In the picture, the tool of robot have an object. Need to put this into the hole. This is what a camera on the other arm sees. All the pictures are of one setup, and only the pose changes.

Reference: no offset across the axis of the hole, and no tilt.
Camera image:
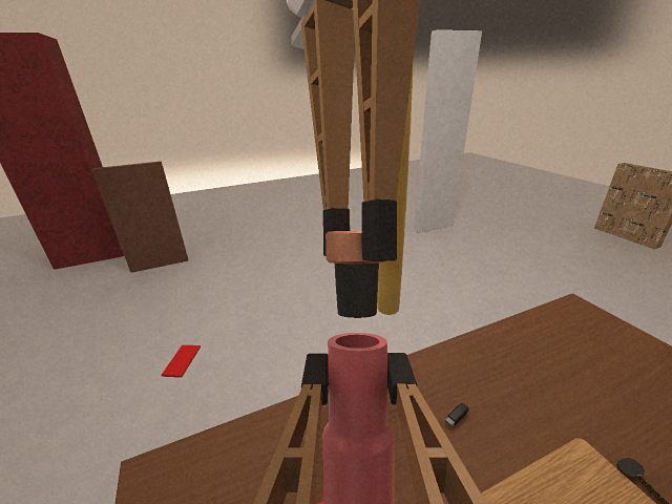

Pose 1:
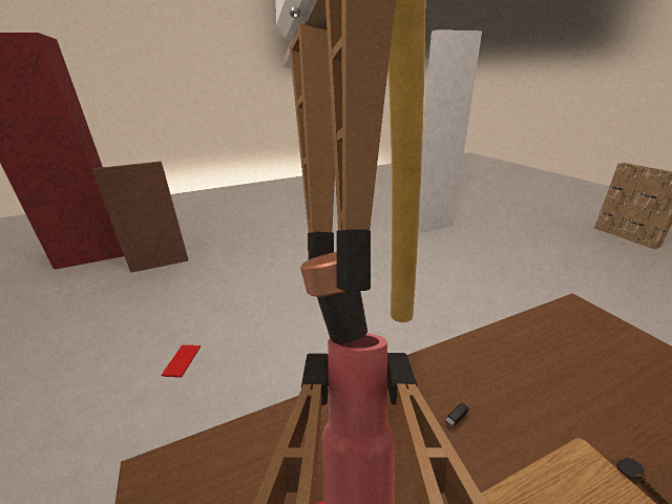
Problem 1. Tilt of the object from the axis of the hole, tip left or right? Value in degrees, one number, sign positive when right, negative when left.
+13

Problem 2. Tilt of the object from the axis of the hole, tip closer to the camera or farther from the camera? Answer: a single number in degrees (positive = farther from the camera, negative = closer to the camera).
+7

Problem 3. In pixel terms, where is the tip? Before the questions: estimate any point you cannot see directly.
(349, 334)

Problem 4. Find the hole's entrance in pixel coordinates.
(357, 340)

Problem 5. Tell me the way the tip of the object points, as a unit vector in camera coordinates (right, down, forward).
[0.24, 0.96, 0.14]

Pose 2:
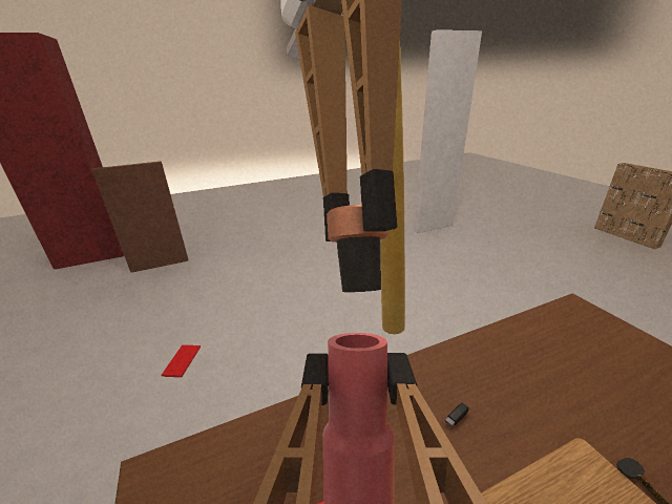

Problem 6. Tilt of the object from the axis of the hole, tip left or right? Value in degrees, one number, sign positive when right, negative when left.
+3

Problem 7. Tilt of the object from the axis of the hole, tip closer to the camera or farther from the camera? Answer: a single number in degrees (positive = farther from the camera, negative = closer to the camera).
-5

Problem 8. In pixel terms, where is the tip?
(361, 290)

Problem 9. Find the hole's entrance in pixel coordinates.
(357, 340)

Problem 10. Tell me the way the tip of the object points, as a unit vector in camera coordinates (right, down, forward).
[0.06, 1.00, -0.06]

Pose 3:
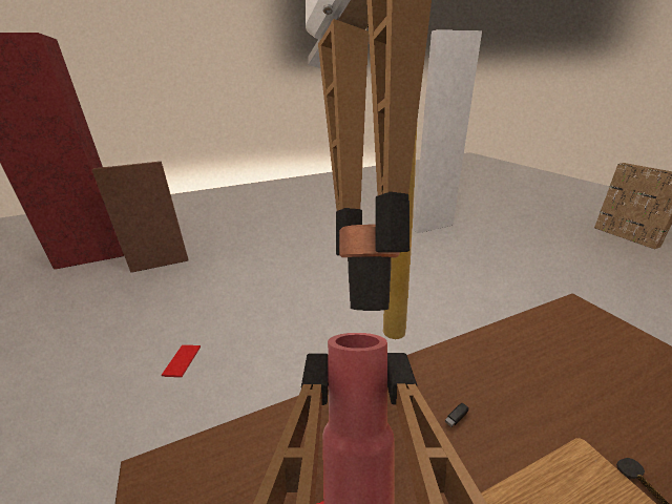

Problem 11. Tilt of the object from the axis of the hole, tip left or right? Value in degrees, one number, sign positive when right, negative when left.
0

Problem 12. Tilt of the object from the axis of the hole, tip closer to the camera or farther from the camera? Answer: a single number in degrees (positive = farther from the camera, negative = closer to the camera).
-5

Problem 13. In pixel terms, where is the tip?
(369, 308)

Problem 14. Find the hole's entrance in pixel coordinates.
(357, 340)

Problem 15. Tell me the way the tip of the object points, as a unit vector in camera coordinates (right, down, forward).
[0.00, 1.00, -0.05]

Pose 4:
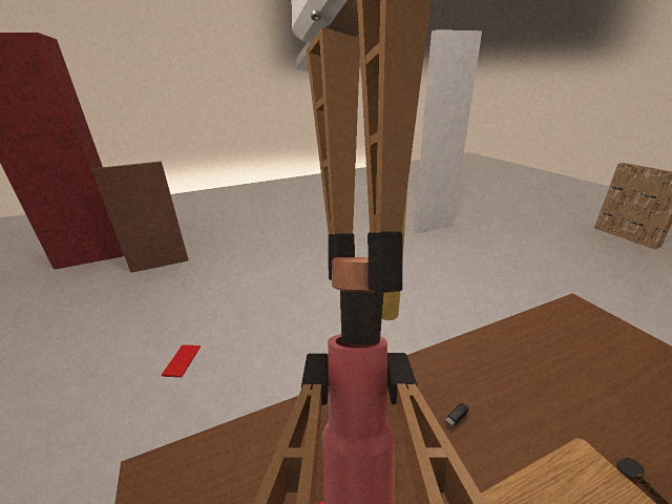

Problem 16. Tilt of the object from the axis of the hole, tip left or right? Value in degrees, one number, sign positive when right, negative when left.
-2

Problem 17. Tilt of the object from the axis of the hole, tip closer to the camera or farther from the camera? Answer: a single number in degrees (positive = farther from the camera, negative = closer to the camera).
-1

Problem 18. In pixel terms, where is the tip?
(360, 338)

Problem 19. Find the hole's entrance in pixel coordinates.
(357, 340)

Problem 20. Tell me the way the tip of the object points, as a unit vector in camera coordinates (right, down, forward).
[-0.02, 1.00, 0.03]

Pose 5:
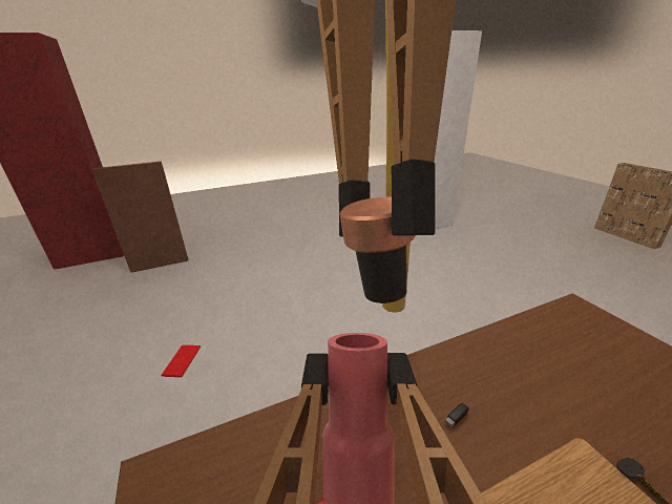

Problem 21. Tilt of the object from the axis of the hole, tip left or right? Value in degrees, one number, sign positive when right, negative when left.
+6

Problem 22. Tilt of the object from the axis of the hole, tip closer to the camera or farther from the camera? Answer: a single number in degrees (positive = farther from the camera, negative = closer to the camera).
+21

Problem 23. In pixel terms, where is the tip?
(385, 291)

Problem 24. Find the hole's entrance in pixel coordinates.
(357, 340)

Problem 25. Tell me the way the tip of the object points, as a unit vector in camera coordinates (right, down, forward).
[0.15, 0.91, 0.37]

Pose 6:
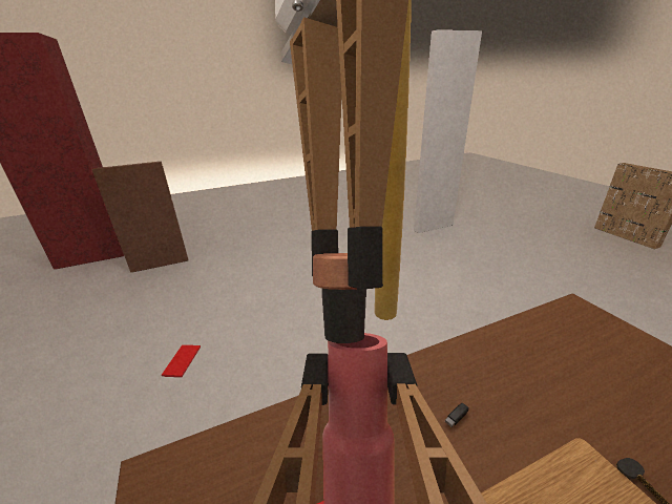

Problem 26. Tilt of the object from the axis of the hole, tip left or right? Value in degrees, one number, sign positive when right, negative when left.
0

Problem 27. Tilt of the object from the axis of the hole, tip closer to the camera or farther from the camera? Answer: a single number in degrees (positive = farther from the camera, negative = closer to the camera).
0

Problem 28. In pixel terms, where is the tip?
(344, 337)

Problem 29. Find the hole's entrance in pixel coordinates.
(357, 340)

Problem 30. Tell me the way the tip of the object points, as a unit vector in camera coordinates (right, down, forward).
[0.01, 1.00, 0.04]
